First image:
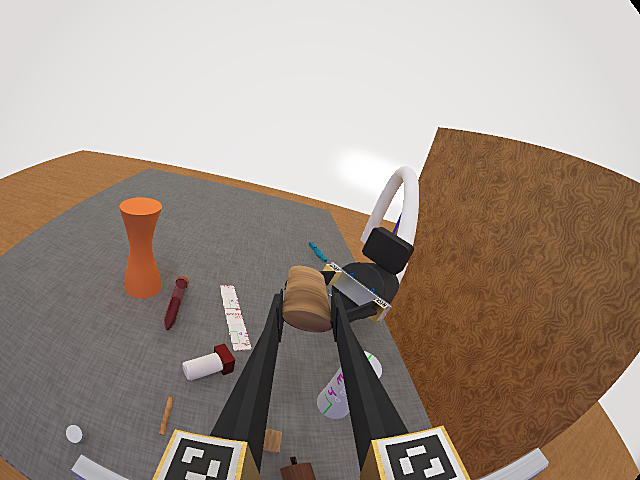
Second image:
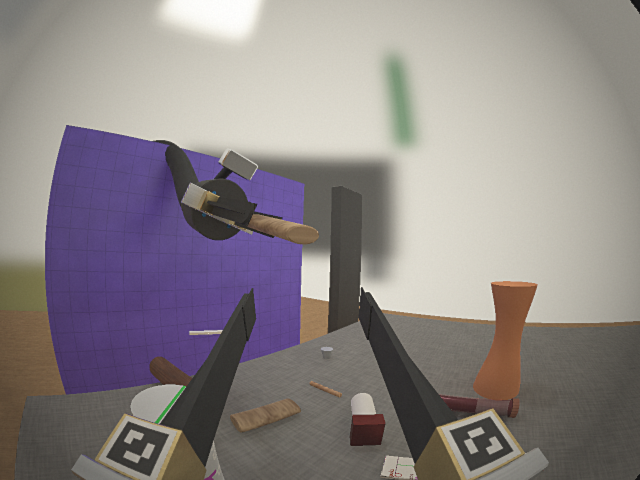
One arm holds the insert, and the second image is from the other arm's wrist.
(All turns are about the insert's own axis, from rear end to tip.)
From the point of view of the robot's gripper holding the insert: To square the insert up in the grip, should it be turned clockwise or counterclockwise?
counterclockwise
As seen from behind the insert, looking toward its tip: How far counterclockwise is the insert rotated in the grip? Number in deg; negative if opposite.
-17.9
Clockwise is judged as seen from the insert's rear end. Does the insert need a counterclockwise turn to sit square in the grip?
yes
